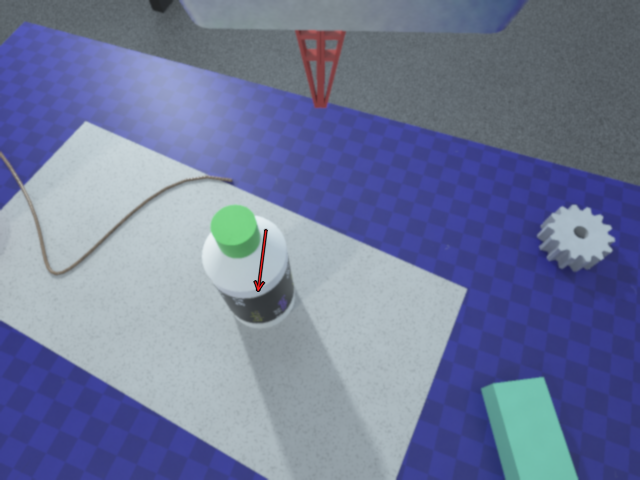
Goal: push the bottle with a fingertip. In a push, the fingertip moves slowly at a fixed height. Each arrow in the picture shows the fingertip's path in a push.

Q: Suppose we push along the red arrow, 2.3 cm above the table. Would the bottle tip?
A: No.
